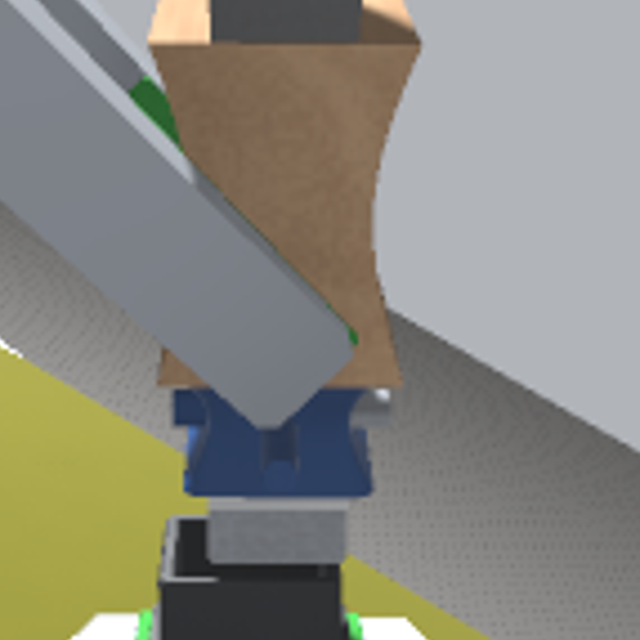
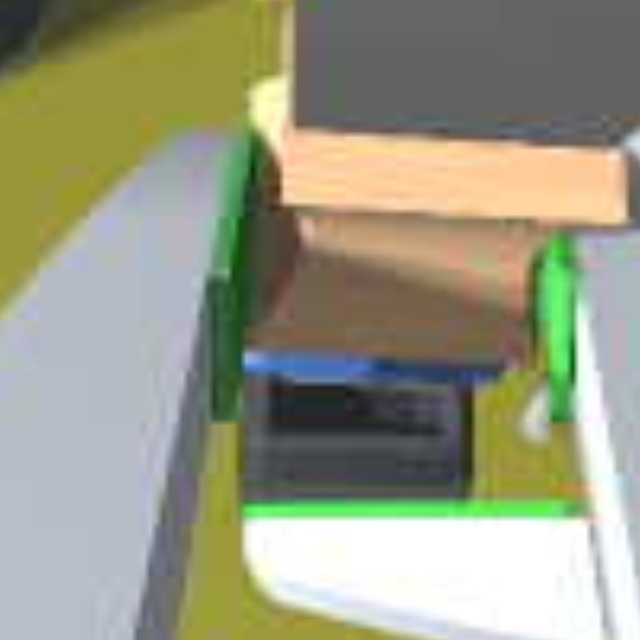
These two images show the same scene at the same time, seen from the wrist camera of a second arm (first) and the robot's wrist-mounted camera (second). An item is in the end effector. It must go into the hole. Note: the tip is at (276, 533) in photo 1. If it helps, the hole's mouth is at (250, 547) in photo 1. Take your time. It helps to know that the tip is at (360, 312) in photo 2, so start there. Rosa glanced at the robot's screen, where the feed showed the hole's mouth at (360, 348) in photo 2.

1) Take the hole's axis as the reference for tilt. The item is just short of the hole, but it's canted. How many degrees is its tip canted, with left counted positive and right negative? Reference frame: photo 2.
+5.5°
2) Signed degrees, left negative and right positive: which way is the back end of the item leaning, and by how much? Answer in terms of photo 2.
+5.5°
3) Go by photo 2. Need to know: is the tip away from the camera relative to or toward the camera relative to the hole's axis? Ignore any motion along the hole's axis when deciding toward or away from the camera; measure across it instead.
away
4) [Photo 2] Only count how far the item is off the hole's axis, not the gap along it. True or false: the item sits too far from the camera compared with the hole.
True
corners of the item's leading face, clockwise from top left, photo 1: (215, 504), (336, 505), (342, 564), (212, 563)
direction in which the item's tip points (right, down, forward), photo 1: [-0.01, 0.86, 0.50]
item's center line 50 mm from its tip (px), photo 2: (454, 59)
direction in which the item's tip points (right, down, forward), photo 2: [-0.15, 0.42, 0.90]
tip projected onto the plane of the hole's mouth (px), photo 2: (359, 318)
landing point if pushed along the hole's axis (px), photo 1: (276, 546)
